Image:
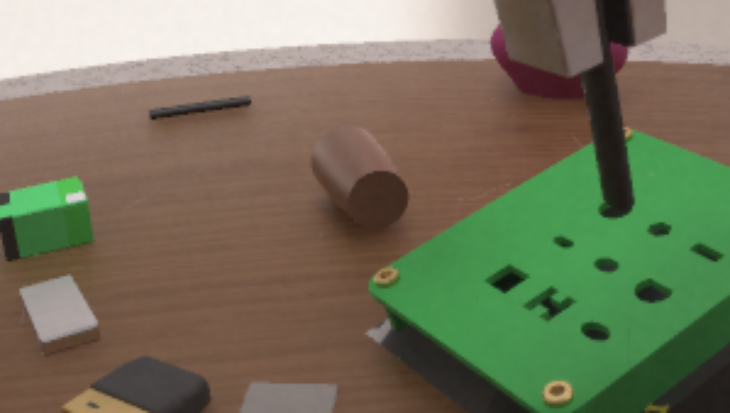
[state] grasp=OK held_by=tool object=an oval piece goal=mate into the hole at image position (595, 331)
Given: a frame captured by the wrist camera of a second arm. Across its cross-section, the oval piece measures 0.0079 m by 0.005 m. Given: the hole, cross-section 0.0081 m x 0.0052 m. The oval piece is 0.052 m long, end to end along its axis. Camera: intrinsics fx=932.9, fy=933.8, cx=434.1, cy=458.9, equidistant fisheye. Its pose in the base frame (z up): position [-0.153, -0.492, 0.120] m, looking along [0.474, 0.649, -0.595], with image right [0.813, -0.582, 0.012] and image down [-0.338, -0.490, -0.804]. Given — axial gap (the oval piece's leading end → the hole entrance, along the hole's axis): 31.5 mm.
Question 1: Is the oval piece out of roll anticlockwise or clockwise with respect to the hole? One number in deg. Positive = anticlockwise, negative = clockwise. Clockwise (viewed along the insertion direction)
0.0

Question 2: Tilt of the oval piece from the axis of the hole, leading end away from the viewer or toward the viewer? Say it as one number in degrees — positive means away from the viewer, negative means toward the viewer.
0.0

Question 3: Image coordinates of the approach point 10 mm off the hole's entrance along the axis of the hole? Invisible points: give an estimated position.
(589, 296)

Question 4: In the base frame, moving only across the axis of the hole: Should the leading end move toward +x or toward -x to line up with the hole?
-x

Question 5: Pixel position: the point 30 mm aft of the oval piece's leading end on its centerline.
(596, 68)

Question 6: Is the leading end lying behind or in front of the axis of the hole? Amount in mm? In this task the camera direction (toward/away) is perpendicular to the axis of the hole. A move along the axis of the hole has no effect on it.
behind, 2 mm

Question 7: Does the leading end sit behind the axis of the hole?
yes

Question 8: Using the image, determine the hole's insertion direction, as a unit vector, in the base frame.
[0.31, -0.01, -0.95]

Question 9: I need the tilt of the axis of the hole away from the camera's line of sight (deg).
49.9°

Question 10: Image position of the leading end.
(618, 201)

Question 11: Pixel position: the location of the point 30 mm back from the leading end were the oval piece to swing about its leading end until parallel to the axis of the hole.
(596, 68)

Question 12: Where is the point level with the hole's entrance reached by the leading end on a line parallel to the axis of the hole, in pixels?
(636, 320)

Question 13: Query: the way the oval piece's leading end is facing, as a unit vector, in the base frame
[0.31, -0.01, -0.95]
